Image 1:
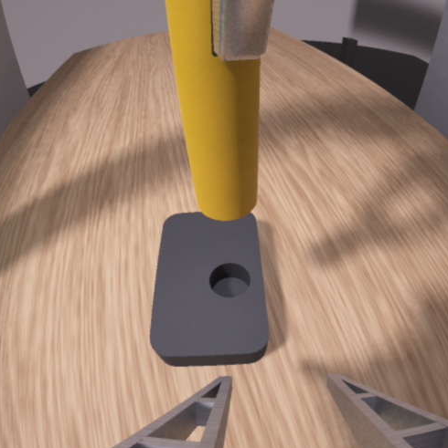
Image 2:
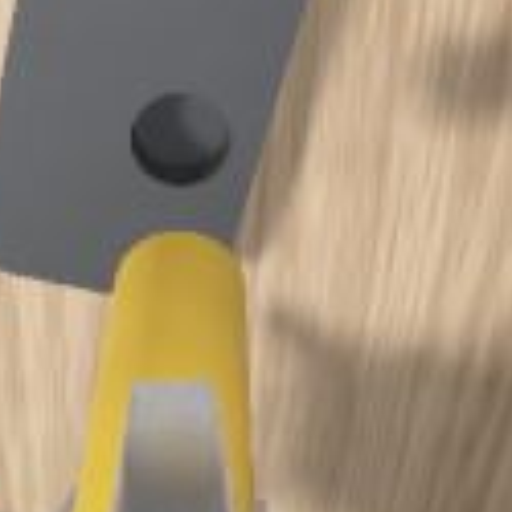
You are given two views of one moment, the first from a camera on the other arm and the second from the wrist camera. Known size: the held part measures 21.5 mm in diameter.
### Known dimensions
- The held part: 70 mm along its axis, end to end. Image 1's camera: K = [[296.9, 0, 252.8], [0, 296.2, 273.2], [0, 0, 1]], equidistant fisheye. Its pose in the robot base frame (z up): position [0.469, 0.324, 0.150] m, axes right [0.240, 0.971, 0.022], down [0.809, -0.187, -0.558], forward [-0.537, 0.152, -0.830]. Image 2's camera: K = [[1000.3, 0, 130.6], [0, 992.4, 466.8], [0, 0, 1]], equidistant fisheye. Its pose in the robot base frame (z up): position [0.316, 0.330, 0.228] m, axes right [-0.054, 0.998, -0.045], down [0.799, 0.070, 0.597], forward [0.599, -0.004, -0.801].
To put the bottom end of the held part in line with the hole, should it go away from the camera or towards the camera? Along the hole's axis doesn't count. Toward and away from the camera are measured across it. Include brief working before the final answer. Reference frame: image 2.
Image 2: tip at (180, 289), hole at (180, 140)
Image 1: tip at (227, 198), hole at (229, 279)
Let g be the gap along the axis, d the offset away from image 2's camera, and s the offset to the right in image 2
s ≈ 0.0 mm
In image 2 it looks 24.8 mm out along the axis: 0.31 g + 0.95 d = 24.8
In image 1 it looks 28.7 mm out along the axis: 0.54 g - 0.82 d + 0.17 s = 28.7
Solving: g = 62.0 mm, d = 5.9 mm
So: towards
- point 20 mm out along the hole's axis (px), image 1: (227, 256)
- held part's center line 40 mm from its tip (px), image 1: (219, 93)
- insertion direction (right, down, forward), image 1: [-0.02, 0.56, 0.83]
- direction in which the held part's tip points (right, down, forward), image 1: [-0.01, 0.52, 0.85]
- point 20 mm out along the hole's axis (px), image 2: (180, 170)
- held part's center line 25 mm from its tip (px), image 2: (174, 371)
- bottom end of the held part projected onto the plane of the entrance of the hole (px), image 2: (180, 165)
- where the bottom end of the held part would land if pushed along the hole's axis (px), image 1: (232, 289)
